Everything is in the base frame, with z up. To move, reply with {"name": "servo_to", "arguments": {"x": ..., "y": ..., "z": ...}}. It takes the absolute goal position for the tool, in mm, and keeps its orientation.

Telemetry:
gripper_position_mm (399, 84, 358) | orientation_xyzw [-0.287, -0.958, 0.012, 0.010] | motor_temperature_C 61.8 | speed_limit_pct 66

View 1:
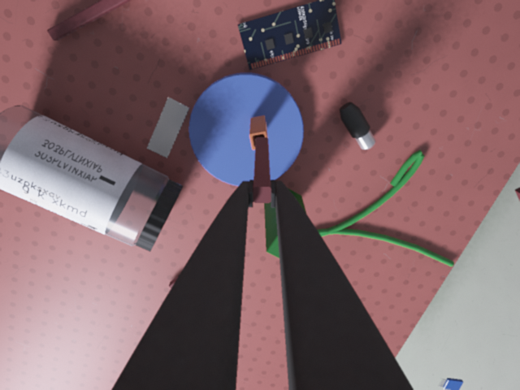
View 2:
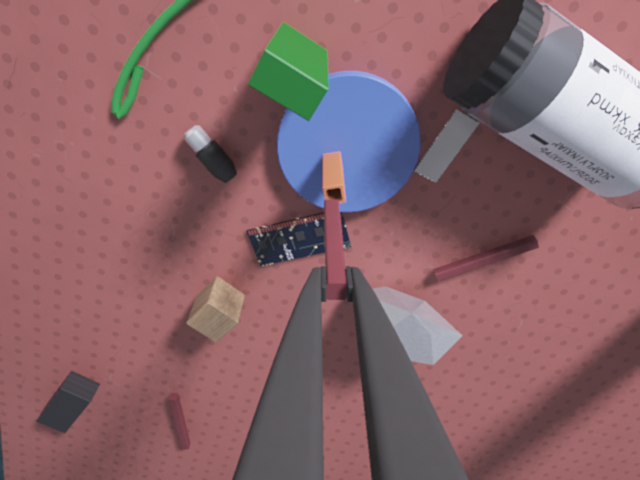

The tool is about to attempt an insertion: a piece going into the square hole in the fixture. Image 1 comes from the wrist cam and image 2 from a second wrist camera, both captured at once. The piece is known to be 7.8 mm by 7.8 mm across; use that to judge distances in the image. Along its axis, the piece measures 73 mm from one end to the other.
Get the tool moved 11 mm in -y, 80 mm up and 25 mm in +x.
{"name": "servo_to", "arguments": {"x": 424, "y": 73, "z": 438}}
